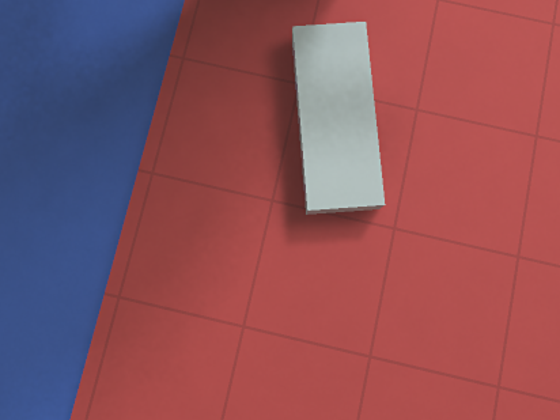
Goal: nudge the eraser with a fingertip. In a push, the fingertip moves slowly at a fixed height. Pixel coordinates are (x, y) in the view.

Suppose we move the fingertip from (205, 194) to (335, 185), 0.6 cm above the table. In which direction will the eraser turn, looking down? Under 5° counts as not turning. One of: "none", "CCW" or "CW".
CCW

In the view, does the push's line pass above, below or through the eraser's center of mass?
Below it

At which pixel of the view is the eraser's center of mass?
(336, 117)
